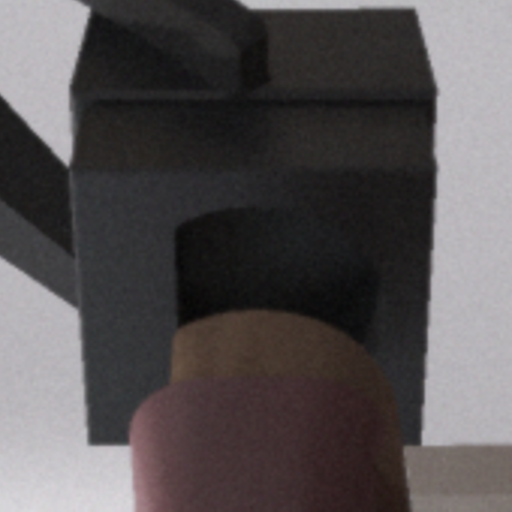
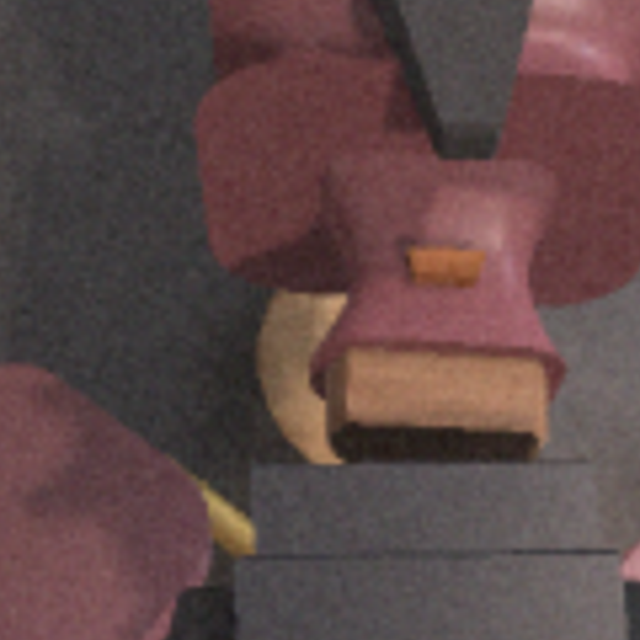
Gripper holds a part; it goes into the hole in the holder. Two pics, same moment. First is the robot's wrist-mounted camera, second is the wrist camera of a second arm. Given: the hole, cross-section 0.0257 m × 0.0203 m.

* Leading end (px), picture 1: (257, 407)
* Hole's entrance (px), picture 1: (253, 316)
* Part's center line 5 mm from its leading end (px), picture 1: (257, 460)
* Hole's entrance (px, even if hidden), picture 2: (410, 510)
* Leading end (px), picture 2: (435, 448)
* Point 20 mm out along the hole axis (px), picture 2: (403, 345)
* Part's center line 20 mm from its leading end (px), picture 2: (437, 290)
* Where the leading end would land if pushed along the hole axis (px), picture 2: (438, 511)
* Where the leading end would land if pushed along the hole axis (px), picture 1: (257, 341)
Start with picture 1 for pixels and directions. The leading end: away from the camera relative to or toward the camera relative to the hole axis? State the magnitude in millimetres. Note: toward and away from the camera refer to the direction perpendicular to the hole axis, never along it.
3 mm away
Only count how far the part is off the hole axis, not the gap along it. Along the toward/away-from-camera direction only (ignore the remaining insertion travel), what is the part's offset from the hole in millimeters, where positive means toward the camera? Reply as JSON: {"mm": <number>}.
{"mm": -3}
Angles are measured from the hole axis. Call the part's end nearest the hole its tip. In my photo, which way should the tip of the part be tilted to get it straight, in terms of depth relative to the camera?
Away from the camera
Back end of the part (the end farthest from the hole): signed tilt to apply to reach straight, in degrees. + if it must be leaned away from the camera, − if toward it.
-4°
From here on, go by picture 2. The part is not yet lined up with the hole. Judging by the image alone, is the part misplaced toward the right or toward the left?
Toward the right
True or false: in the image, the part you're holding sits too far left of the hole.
False
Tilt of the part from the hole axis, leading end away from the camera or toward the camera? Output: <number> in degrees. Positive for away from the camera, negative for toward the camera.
-1
